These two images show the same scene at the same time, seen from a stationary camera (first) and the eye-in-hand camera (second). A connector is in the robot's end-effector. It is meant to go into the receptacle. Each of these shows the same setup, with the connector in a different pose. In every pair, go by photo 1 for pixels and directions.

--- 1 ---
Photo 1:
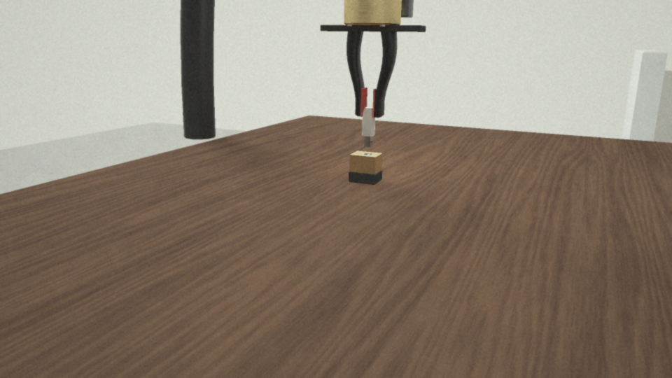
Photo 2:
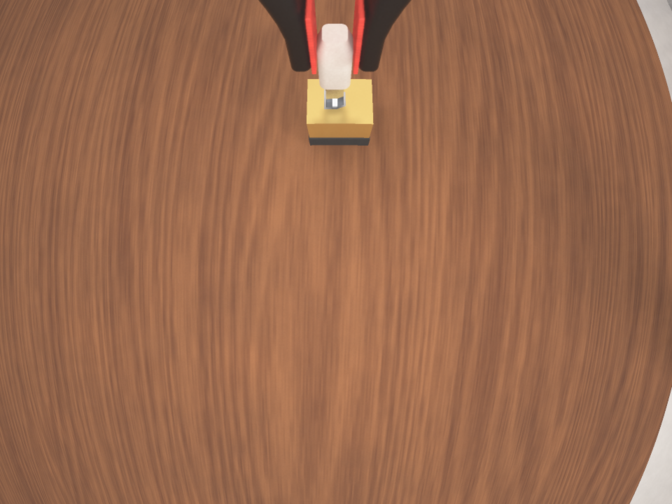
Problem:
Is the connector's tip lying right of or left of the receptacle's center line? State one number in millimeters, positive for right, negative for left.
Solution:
0
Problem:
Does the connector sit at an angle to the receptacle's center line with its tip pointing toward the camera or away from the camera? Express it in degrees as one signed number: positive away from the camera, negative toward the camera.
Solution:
0
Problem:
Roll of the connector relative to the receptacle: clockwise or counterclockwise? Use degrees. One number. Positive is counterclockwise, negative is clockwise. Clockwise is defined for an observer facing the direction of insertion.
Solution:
0
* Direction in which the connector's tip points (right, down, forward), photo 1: [-0.01, 0.96, 0.26]

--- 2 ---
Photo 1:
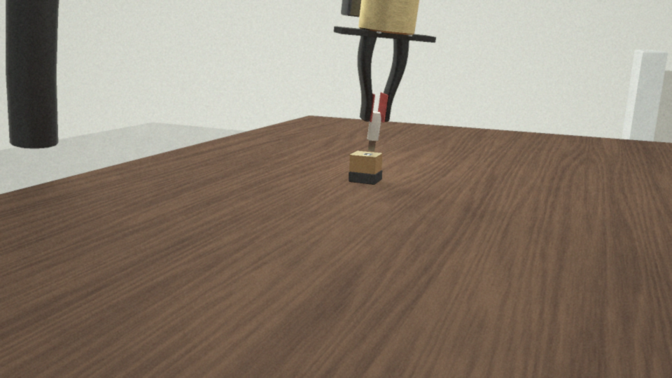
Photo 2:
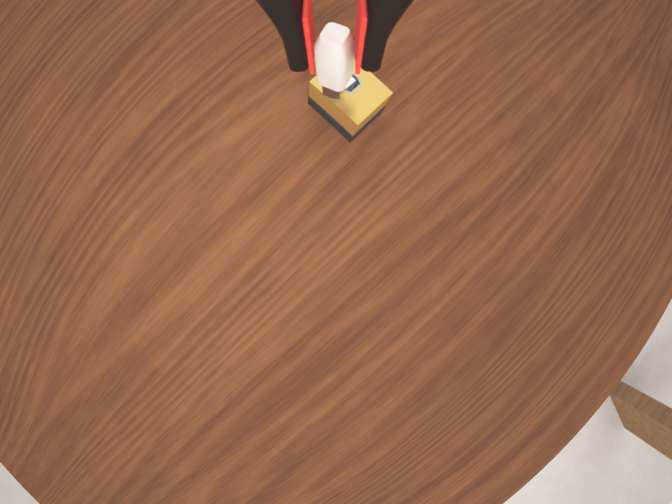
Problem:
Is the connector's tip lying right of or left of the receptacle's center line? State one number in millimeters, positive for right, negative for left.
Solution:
3
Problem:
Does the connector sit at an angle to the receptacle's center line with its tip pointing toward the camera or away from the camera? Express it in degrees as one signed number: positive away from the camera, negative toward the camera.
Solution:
3
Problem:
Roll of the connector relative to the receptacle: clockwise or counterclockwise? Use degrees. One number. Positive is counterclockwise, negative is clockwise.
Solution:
18
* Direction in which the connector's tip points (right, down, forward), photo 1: [-0.11, 0.94, 0.32]

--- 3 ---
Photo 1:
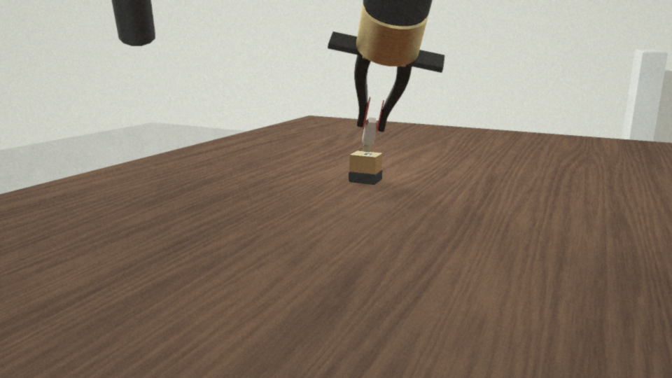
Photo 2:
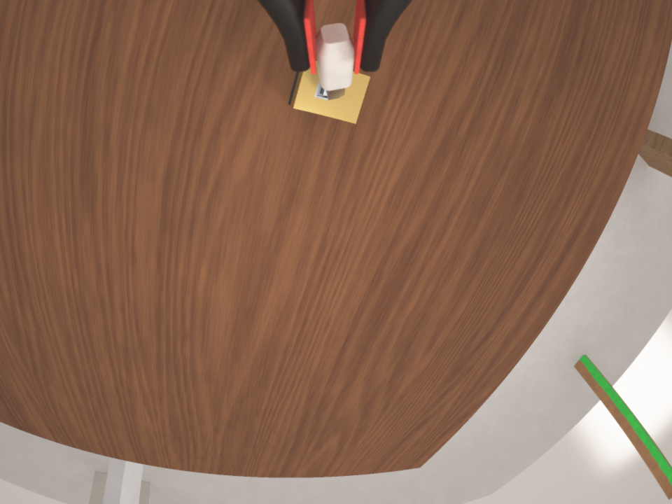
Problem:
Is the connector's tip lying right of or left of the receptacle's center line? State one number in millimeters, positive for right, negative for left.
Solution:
-2
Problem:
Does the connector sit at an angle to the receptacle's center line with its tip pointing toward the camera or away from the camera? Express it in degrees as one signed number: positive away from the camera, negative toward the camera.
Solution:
32
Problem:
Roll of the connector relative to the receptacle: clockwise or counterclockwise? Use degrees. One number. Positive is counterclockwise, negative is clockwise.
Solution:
25
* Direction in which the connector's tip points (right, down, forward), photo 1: [-0.11, 0.67, 0.73]

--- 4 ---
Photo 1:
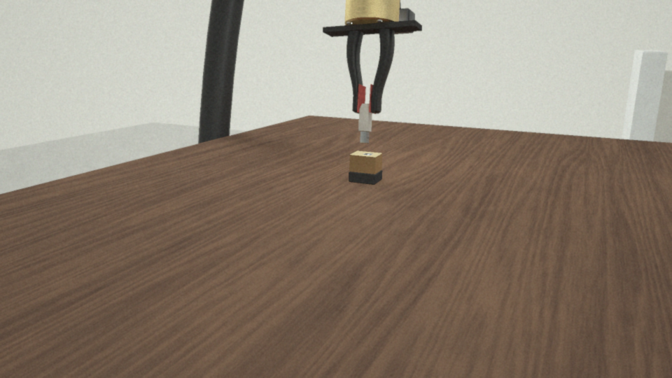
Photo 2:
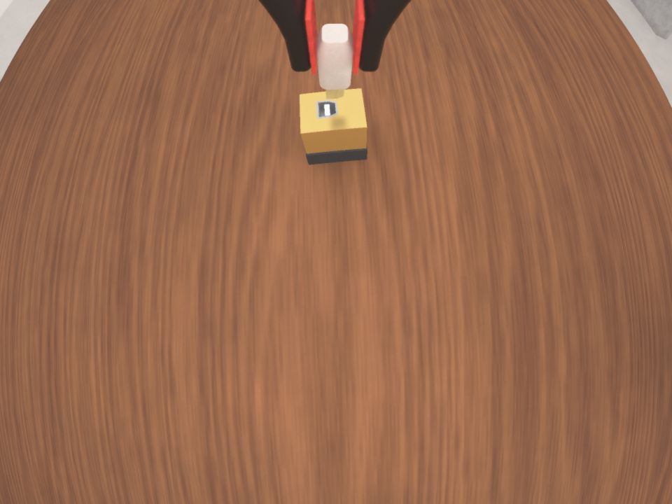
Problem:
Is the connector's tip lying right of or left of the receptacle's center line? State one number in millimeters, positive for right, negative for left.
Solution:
-4
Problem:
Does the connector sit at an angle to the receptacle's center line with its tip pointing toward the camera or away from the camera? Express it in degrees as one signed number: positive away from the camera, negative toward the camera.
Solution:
-13
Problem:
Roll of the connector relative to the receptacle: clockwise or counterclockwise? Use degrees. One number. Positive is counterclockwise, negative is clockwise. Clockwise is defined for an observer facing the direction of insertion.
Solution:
-4
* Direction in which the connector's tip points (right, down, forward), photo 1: [-0.05, 1.00, 0.04]

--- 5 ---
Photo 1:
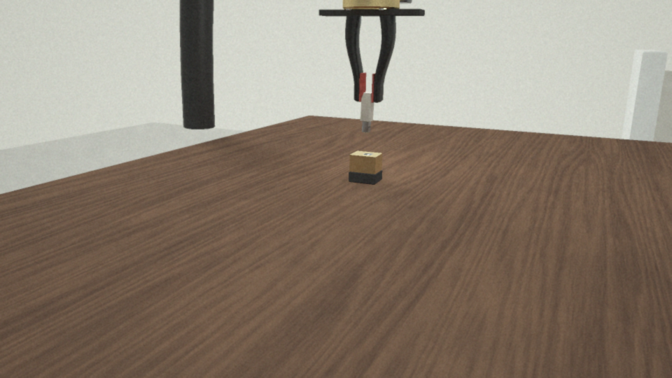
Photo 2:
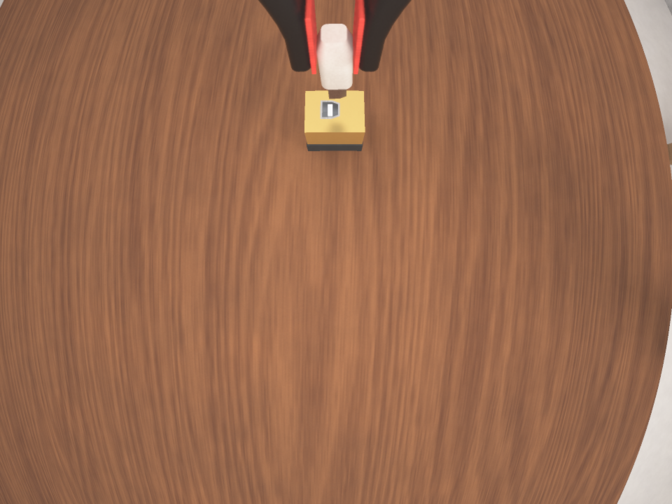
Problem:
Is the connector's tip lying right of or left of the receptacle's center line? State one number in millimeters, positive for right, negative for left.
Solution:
-3
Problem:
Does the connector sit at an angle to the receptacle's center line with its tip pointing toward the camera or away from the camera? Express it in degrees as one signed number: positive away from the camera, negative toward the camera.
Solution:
1
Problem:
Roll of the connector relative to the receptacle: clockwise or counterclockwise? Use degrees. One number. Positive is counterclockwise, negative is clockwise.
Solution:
0
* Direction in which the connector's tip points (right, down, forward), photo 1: [-0.05, 0.96, 0.28]
